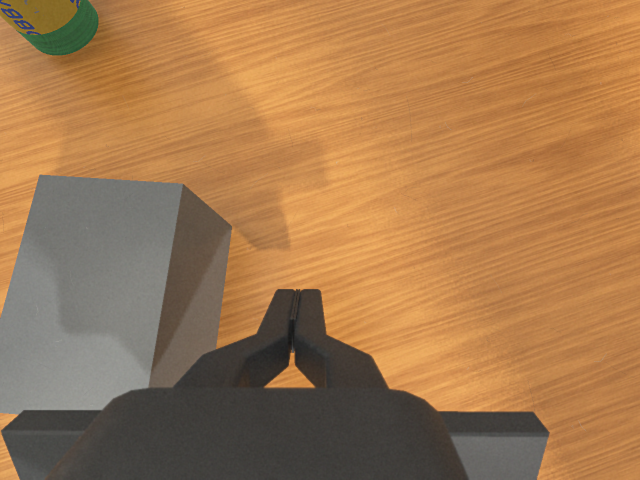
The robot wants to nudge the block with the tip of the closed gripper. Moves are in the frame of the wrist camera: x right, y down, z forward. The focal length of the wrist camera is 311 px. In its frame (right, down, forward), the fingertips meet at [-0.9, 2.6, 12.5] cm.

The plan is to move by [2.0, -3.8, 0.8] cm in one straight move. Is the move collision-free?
Yes.
